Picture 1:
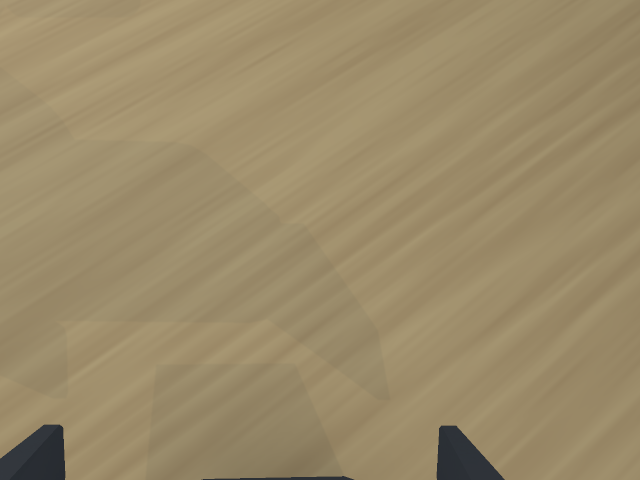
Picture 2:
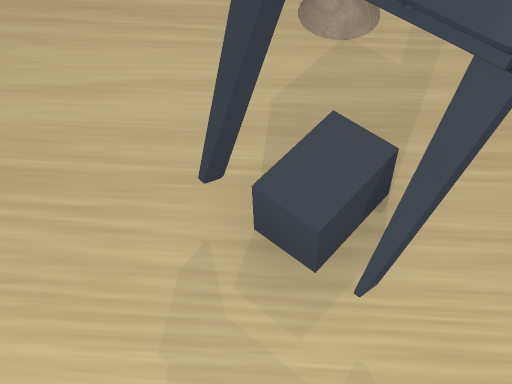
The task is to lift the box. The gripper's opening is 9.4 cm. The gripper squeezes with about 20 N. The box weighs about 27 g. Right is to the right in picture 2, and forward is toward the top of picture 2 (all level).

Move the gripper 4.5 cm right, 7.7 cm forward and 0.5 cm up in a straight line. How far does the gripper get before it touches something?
All the way
